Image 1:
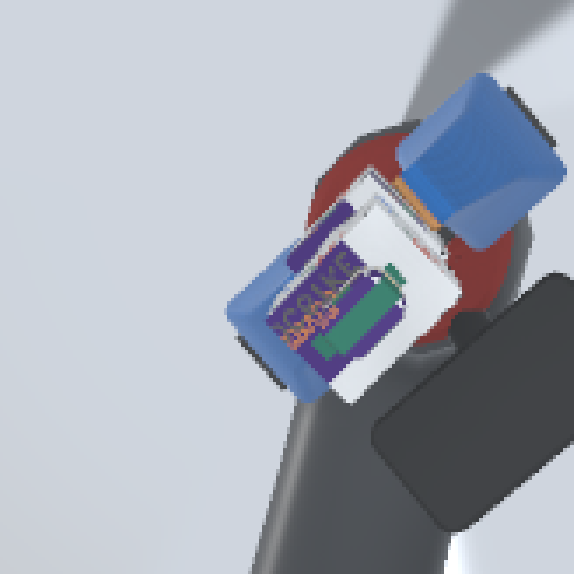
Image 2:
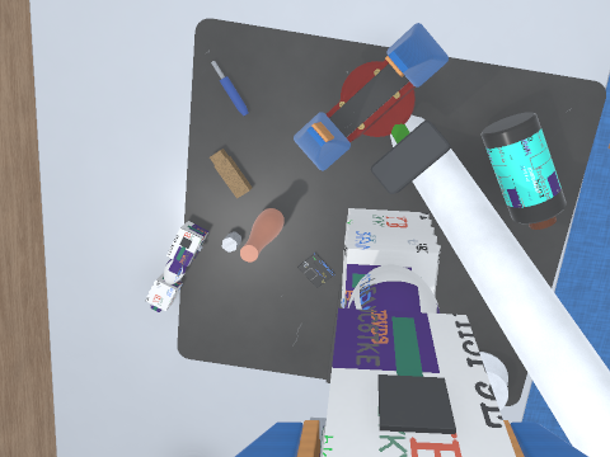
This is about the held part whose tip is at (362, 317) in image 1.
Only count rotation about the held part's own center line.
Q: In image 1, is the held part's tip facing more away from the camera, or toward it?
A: toward

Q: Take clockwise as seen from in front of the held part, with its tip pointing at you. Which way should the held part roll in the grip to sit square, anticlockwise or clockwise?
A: clockwise

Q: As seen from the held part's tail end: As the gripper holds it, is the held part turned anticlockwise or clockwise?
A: clockwise
